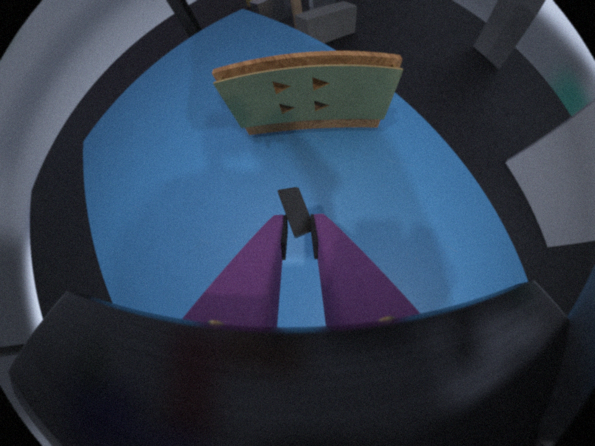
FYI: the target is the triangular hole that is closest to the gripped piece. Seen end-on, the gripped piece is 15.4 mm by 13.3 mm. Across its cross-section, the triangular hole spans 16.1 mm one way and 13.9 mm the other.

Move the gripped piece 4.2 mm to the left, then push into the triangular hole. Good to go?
Not yet. Swing the gripped piece's back end 19.1 degrees to the left, pivoting on its leading end. Twist it 5.9 degrees anticlockwise, as seen from its back end. Then make that move, and slide it straight in.
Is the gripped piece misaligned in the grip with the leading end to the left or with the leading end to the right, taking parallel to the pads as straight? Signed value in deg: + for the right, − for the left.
-19.2
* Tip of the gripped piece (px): (284,190)
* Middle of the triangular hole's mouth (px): (279,87)
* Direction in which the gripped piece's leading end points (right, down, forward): [-0.35, -0.92, 0.16]
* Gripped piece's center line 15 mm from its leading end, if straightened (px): (284,214)
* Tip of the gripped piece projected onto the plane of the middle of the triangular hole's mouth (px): (285,87)
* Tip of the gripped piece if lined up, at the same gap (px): (278,190)
